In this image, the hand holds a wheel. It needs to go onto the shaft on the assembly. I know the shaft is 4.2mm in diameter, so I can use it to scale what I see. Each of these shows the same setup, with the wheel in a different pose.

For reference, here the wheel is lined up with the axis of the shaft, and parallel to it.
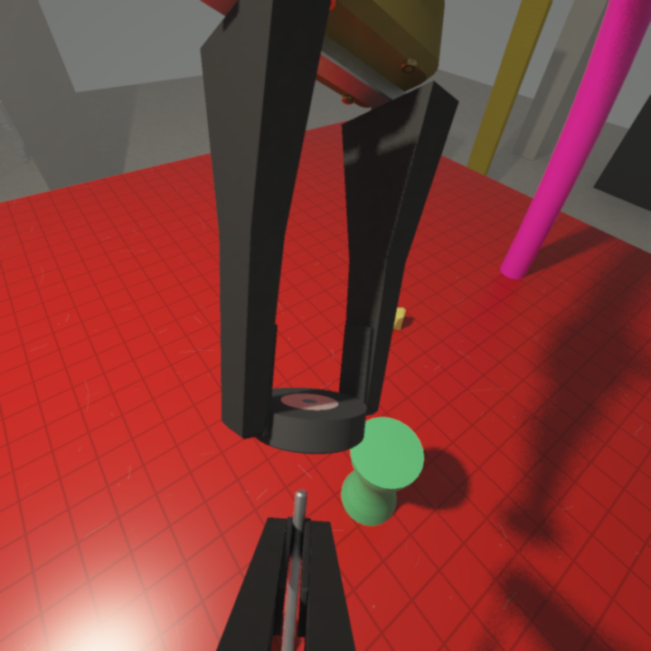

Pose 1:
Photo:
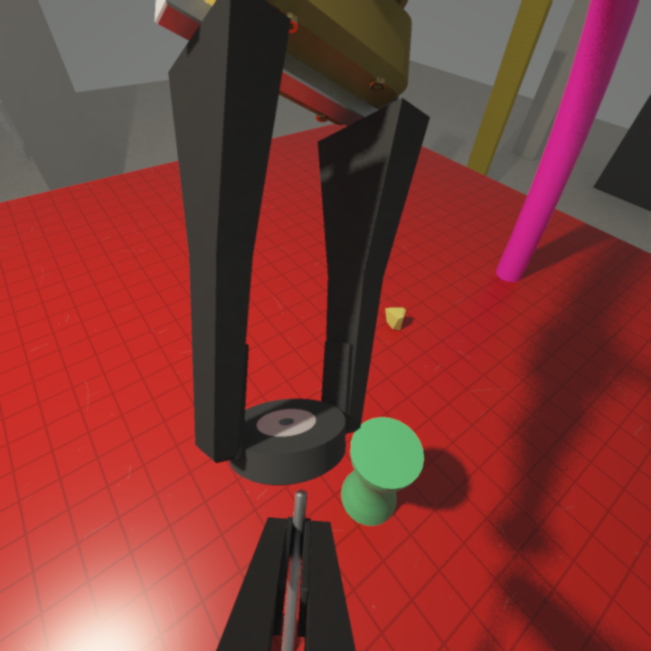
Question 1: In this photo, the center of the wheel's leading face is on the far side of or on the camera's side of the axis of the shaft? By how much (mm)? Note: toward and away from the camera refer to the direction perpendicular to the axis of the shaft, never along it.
camera's side, 2 mm
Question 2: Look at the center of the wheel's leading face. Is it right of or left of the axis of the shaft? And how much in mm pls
left, 6 mm
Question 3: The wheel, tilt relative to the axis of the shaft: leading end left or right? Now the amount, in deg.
right, 8°
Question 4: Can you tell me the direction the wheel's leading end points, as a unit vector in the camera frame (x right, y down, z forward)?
[0.04, 0.98, 0.20]
